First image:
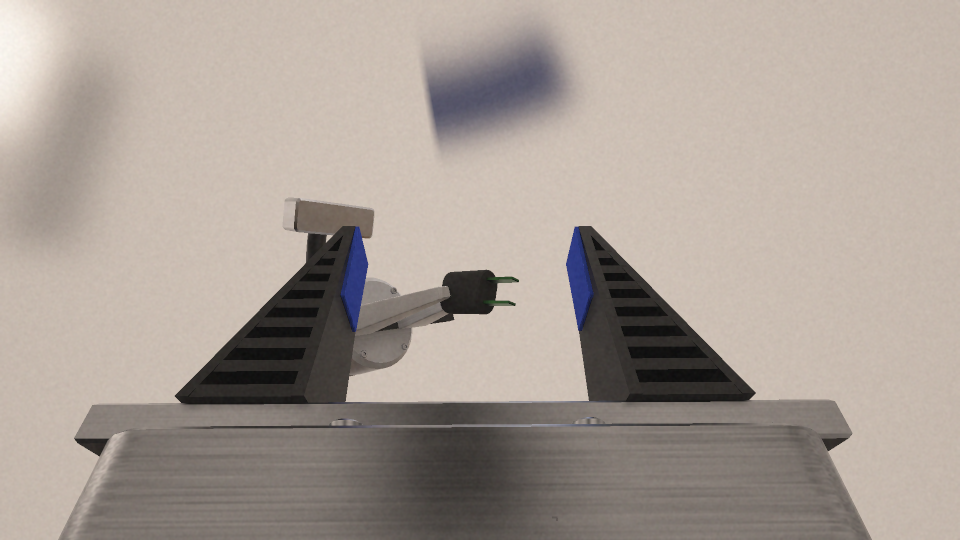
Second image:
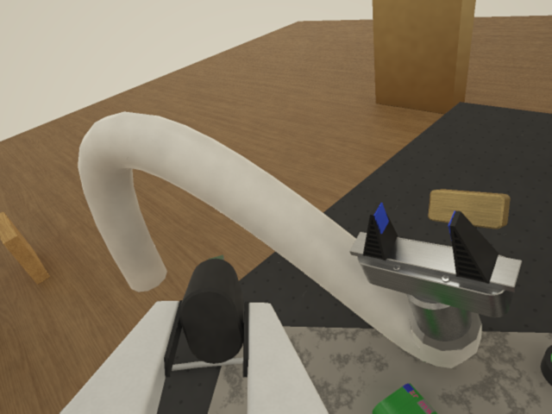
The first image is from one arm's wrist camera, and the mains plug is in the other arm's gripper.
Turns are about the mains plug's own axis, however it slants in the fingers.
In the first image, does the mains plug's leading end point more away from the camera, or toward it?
toward
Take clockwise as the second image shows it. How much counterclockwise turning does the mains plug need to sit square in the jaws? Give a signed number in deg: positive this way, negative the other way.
-18
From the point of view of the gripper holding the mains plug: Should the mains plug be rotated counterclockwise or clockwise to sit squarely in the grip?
clockwise
